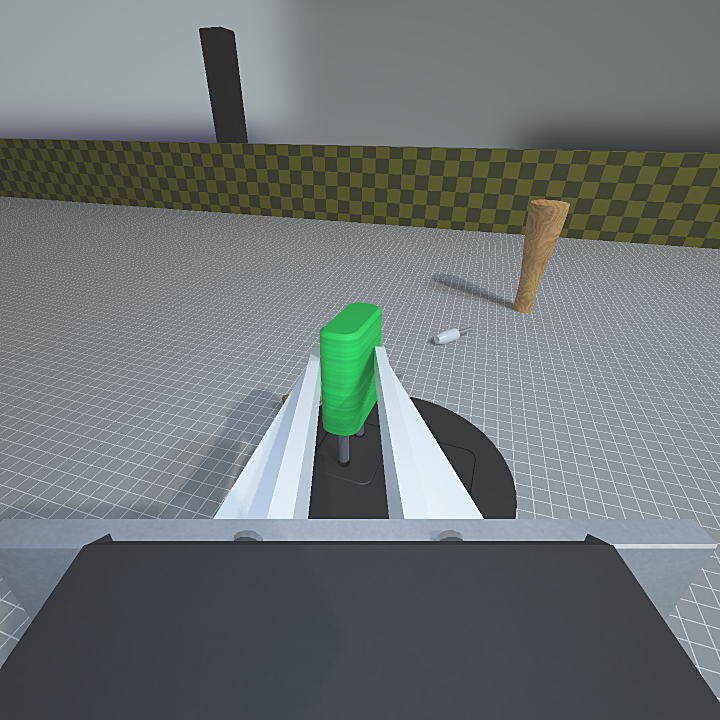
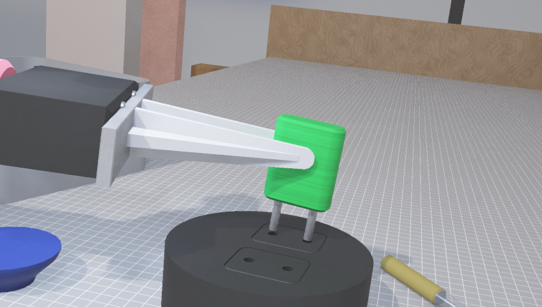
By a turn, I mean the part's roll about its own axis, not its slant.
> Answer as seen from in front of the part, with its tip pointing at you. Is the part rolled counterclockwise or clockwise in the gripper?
Counterclockwise
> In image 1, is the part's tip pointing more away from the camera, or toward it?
Away
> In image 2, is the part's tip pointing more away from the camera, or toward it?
Away
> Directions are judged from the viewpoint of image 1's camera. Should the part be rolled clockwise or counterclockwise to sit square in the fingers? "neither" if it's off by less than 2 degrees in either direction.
Counterclockwise
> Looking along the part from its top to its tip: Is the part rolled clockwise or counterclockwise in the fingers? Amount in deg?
21 degrees clockwise
